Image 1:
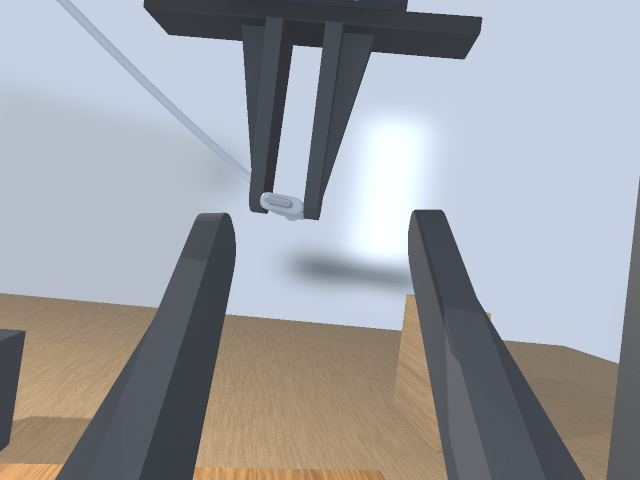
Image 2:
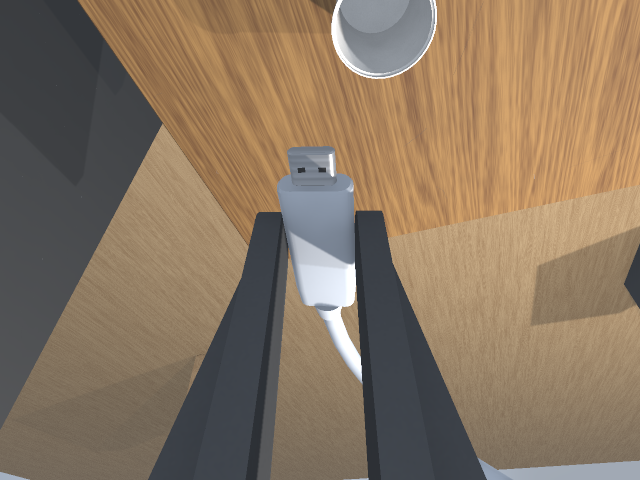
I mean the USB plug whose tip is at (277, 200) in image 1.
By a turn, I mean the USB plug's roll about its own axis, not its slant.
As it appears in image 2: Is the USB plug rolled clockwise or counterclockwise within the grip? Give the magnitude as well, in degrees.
Clockwise, 4°

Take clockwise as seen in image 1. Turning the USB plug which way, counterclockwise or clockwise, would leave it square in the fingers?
Counterclockwise
